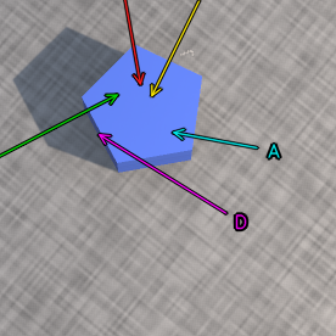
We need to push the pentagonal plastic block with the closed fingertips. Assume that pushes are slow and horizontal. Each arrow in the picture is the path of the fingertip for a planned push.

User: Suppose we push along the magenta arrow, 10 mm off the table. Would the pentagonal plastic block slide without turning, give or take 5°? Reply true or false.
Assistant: false
